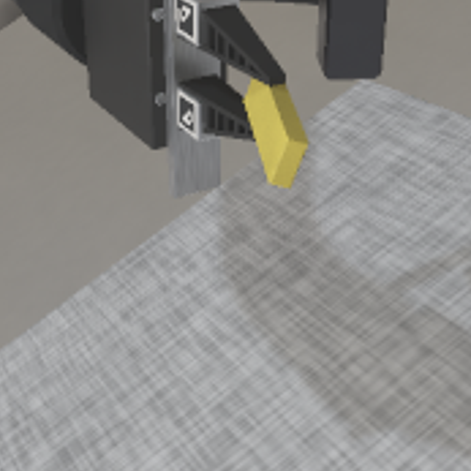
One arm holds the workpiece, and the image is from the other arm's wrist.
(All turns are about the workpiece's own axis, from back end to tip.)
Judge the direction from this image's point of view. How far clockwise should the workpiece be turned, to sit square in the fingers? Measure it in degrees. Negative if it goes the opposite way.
-18
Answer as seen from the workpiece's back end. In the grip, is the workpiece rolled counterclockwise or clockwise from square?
counterclockwise
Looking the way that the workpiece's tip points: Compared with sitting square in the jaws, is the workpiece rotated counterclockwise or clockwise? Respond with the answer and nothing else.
counterclockwise
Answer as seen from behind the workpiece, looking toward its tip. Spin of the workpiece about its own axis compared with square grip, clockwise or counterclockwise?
counterclockwise
